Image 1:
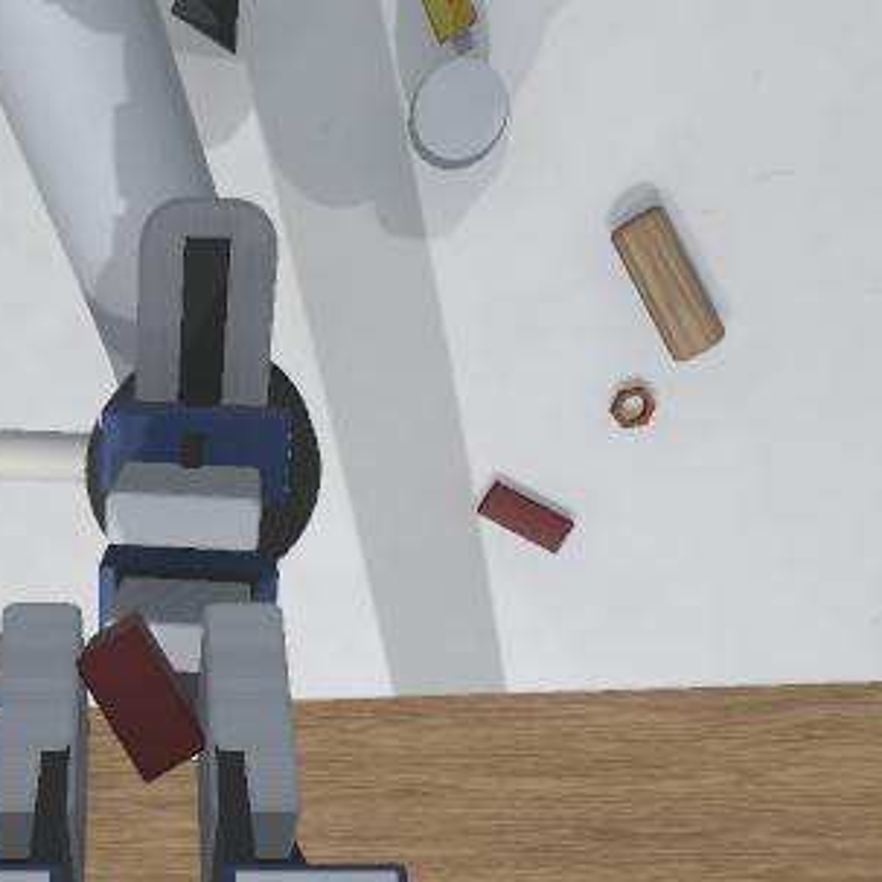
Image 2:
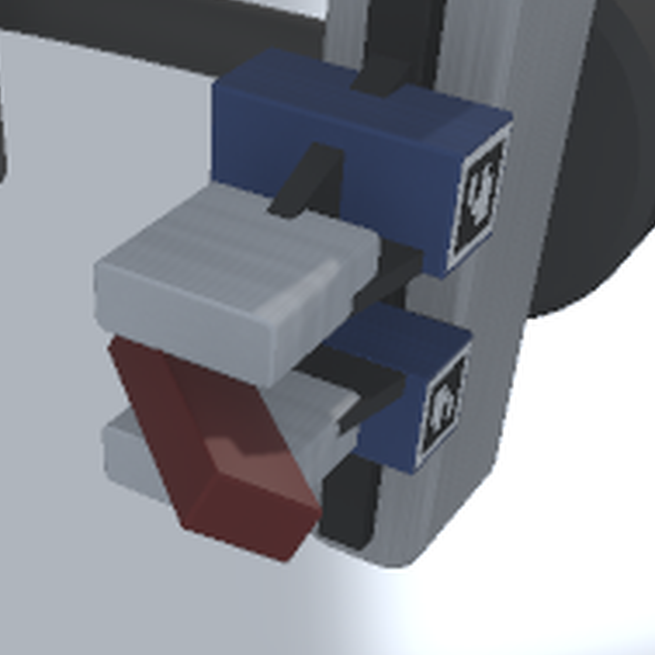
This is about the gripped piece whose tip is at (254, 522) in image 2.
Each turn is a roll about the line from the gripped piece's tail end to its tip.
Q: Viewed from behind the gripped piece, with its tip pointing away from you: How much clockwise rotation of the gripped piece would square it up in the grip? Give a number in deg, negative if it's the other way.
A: +31
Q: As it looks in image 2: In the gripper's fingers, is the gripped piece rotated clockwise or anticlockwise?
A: clockwise
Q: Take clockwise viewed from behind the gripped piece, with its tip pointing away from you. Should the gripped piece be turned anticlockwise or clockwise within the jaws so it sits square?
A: clockwise
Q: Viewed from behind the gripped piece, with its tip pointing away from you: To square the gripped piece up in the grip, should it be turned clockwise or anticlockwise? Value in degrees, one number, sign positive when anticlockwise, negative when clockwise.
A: -31
